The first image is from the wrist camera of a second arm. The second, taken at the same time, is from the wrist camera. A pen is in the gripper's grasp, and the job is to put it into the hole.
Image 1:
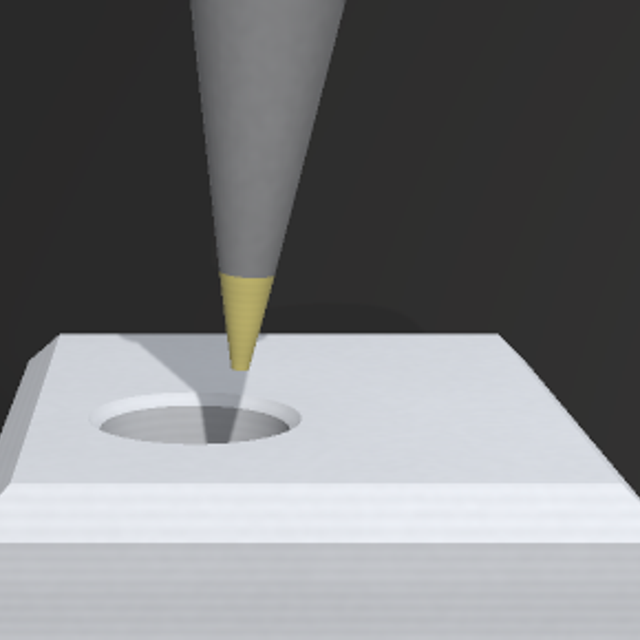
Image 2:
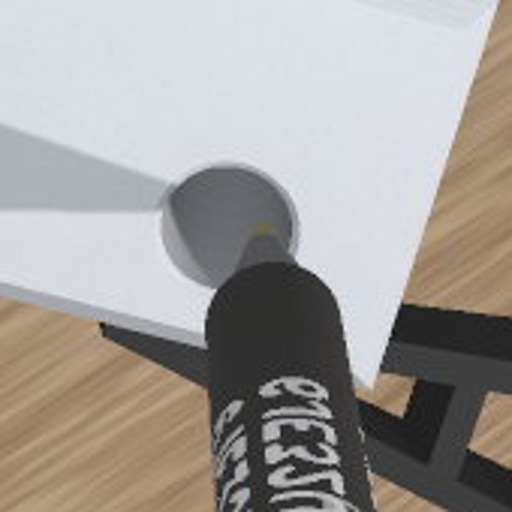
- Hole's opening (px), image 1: (194, 416)
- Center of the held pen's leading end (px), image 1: (240, 368)
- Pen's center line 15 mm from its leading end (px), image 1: (260, 88)
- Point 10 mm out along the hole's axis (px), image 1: (195, 239)
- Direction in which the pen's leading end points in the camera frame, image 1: [-0.06, 0.94, 0.34]
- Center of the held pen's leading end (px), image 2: (261, 227)
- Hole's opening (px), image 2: (226, 232)
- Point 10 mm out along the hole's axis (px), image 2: (223, 281)
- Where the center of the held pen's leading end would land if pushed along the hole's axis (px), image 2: (262, 212)
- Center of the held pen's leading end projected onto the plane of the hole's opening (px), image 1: (239, 427)
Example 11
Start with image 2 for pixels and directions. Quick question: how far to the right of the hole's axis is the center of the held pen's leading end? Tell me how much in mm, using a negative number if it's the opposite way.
3
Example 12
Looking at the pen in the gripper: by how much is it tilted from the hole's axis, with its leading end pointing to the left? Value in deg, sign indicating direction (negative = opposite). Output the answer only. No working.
3
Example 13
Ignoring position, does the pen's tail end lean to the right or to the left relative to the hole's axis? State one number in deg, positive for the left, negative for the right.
-3
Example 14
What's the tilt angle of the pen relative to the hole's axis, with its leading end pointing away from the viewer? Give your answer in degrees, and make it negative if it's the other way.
3
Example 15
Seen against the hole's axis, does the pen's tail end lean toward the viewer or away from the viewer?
Toward
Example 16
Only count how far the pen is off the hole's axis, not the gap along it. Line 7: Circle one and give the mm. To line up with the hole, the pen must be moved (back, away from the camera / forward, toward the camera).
Back, away from the camera, 2 mm
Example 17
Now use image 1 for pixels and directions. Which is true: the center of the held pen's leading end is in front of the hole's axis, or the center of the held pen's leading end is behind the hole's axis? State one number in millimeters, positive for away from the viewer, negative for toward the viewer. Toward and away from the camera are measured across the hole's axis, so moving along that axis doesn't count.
-2
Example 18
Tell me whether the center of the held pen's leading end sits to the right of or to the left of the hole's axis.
Right
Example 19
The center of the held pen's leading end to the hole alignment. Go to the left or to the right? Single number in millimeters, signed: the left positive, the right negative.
3
